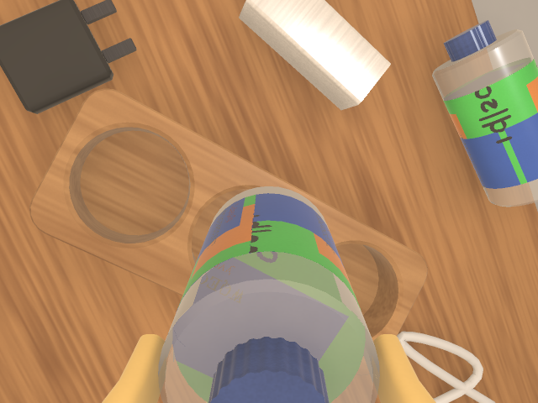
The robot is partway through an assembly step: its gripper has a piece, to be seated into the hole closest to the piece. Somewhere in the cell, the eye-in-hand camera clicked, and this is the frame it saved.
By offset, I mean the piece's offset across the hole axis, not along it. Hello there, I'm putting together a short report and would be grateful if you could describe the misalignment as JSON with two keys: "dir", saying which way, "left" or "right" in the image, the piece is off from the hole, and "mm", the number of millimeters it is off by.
{"dir": "right", "mm": 4}
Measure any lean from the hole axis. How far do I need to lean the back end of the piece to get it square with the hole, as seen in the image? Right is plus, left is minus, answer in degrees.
11°
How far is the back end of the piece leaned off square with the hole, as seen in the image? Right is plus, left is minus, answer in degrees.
-11°
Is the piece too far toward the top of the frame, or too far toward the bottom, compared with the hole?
Too far toward the top
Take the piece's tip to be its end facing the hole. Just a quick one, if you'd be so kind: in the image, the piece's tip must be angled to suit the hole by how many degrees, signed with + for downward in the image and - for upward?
+10°
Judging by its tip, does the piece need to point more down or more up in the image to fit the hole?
down
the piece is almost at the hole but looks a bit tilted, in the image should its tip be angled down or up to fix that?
its tip should be angled down.
